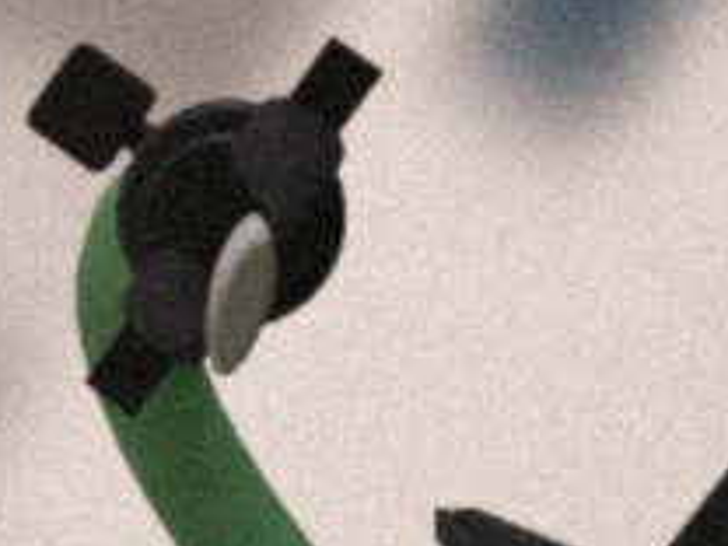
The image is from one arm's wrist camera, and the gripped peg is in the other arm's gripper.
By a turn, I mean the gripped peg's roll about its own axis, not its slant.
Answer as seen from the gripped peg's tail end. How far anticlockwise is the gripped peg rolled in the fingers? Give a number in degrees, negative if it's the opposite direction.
-18

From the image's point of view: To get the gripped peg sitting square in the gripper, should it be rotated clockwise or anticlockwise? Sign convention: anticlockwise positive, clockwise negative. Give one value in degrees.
-18

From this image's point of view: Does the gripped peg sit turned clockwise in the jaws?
no

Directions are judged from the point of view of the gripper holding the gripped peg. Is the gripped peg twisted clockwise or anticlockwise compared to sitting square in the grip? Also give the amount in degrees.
18° clockwise
